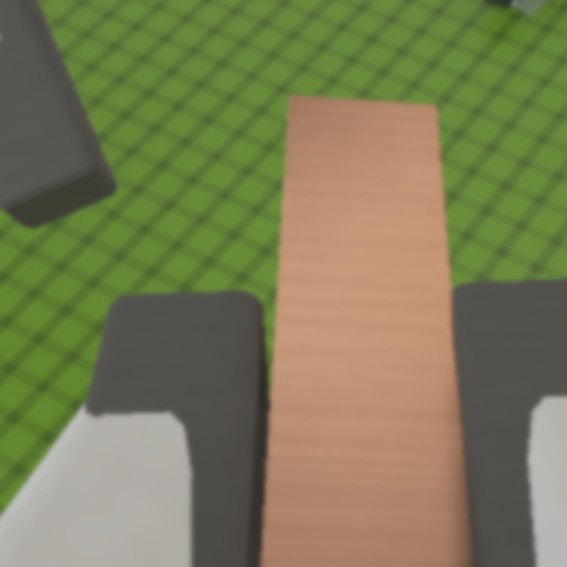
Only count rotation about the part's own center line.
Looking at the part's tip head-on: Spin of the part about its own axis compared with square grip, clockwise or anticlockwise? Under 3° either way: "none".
anticlockwise
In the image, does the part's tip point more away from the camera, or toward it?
away
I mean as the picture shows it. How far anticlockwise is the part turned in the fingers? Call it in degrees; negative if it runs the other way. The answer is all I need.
-6
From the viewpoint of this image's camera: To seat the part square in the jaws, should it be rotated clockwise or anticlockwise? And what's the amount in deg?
6° anticlockwise
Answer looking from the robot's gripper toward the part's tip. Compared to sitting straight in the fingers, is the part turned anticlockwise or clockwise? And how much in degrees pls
6° clockwise
